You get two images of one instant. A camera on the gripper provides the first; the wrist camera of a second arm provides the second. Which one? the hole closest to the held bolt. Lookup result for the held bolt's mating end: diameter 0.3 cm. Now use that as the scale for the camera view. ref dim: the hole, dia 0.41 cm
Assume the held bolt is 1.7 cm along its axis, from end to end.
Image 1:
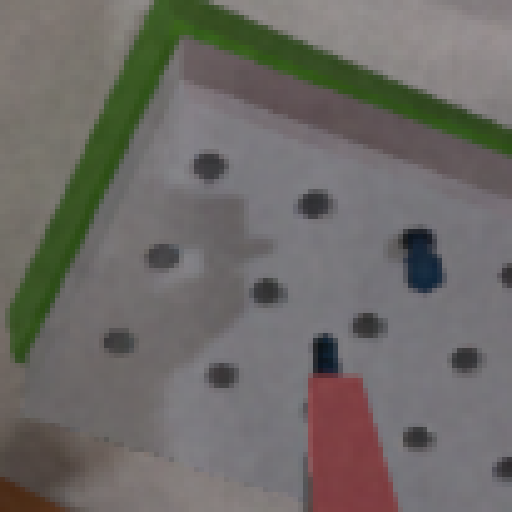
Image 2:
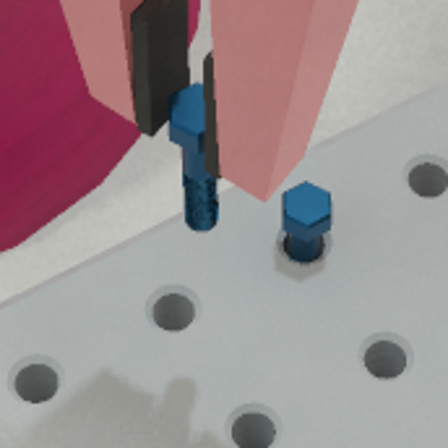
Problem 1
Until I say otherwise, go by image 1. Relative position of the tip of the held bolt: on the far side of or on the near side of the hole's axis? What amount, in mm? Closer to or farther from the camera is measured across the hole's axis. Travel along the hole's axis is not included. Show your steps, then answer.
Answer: Image 1: tip at (324, 343), hole at (314, 207)
Image 2: tip at (201, 218), hole at (173, 309)
Let g be the gap along the axis, d the offset away from image 1's camera, and s the offset to the right in image 1
s ≈ -1.0 mm
In image 1 it looks 15.1 mm out along the axis: 0.58 g + 0.81 d = 15.1
In image 2 it looks 7.7 mm out along the axis: 0.48 g - 0.44 d + 0.76 s = 7.7
Solving: g = 21.0 mm, d = 3.6 mm
Answer: 3.6 mm to the far side
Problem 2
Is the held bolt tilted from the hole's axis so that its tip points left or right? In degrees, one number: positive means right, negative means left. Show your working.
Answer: Tip at (324, 343)
10 mm back along its center line: (330, 407)
If it were straight, that would be at (332, 407)
The difference has a component of 2.1 px left
At about 9.29 px/mm, that's 2.1 / 9.29 = 0.2 mm
Its back end leans asin(0.2 / 10) = 1° that way, so its tip points right
Answer: 1
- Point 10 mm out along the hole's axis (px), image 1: (321, 256)
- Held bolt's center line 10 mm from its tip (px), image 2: (199, 157)
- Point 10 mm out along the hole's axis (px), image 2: (171, 256)
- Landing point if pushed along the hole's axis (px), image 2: (202, 332)
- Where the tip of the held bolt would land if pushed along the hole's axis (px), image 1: (310, 232)
